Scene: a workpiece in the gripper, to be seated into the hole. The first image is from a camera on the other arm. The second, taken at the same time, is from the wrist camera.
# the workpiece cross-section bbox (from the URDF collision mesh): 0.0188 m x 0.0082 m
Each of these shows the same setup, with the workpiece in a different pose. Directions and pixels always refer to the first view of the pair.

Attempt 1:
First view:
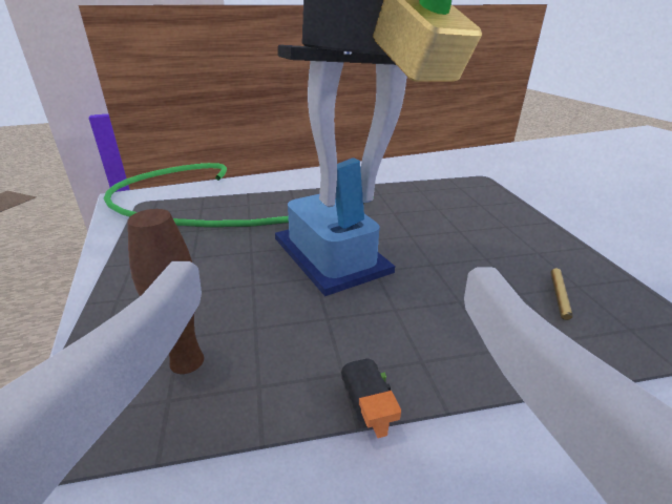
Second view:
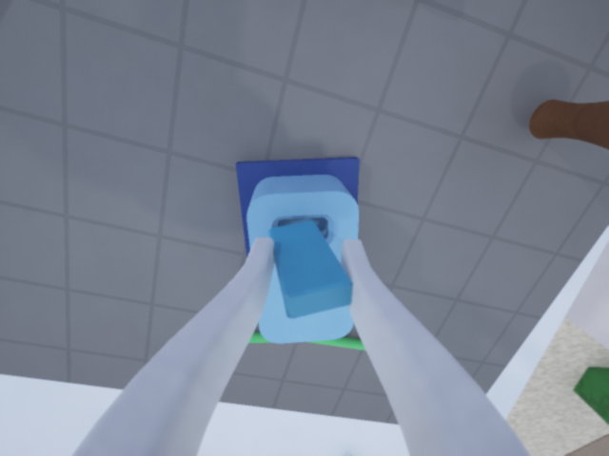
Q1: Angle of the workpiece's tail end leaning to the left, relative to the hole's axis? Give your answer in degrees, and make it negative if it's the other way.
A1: +6.7

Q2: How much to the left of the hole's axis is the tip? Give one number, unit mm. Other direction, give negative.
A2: -4

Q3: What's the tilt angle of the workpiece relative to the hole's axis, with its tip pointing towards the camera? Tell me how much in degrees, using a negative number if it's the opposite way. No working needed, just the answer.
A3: -3.6

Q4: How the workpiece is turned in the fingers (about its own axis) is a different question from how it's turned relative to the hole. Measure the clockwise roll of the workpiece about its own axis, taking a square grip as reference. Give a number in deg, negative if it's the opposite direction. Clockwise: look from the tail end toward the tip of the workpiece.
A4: -8.1

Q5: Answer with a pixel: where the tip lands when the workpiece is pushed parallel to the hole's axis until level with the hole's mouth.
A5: (351, 224)

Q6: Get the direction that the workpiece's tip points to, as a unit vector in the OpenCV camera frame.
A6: [0.12, 0.81, 0.57]

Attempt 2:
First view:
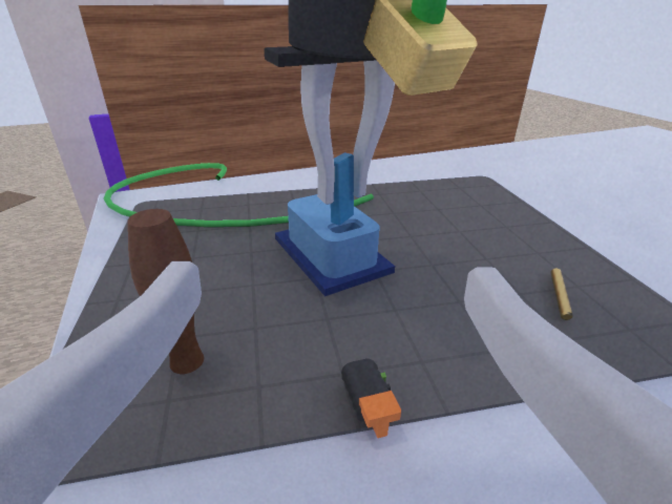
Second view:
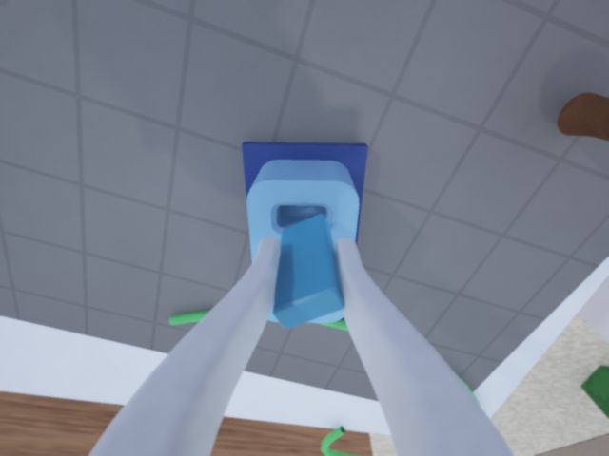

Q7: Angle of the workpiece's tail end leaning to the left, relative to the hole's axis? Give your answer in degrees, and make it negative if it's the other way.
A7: +1.9

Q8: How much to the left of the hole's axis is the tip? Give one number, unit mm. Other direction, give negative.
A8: +2

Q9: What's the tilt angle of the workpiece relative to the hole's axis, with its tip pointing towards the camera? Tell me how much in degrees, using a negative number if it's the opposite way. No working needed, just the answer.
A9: -0.9

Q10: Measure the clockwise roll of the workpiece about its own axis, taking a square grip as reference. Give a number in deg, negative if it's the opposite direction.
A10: -26.1

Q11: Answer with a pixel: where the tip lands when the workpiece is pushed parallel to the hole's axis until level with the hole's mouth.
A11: (342, 225)

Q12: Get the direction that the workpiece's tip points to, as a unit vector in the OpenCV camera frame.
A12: [0.03, 0.84, 0.54]
